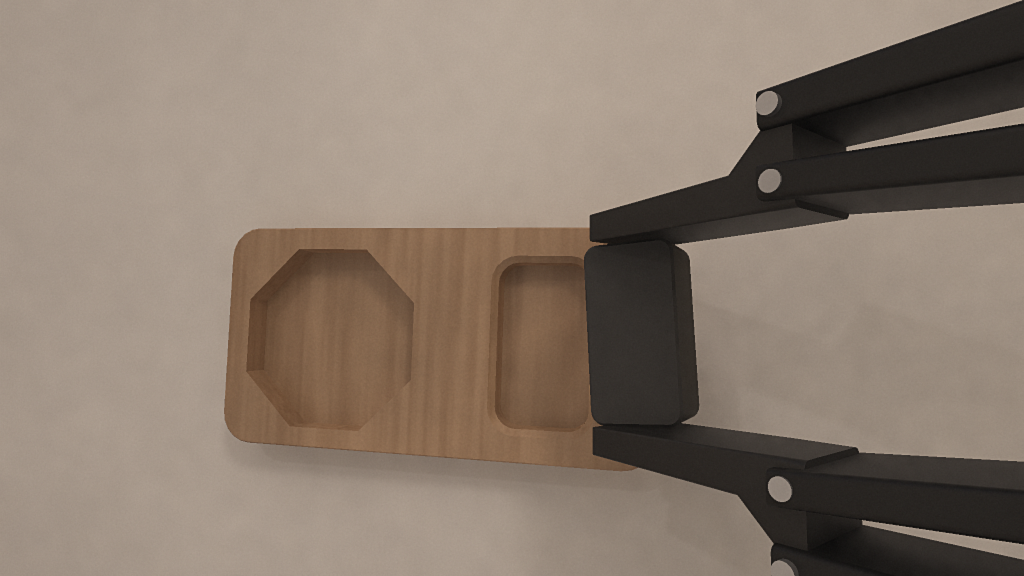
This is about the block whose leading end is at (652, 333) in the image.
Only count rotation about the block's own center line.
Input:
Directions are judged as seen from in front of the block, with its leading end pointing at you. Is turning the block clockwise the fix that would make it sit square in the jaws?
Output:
no

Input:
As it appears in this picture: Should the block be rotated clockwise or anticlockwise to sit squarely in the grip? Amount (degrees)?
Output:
clockwise, 2°

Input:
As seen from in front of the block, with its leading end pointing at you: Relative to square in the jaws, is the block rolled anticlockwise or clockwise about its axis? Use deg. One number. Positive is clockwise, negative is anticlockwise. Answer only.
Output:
2

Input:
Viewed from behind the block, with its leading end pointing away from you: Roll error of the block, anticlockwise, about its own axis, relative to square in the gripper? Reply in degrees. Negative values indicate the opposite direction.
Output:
2
